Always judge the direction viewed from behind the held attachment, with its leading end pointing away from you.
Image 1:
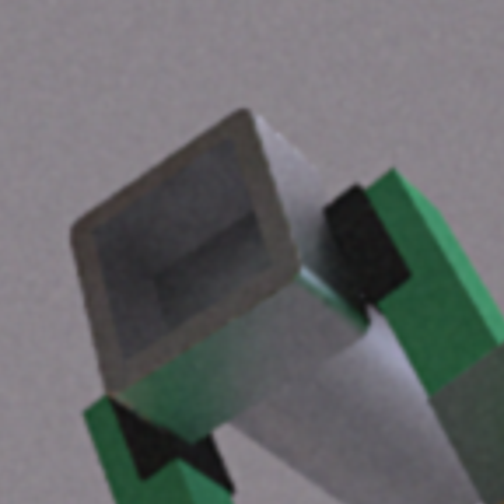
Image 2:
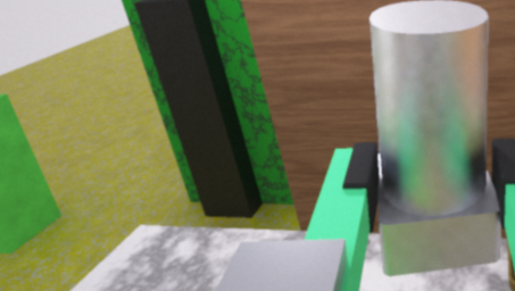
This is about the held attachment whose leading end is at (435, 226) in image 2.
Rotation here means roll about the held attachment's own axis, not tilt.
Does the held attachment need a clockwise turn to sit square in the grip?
Yes
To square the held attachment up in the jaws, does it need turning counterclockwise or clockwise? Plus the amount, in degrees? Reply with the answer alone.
Clockwise, 7°
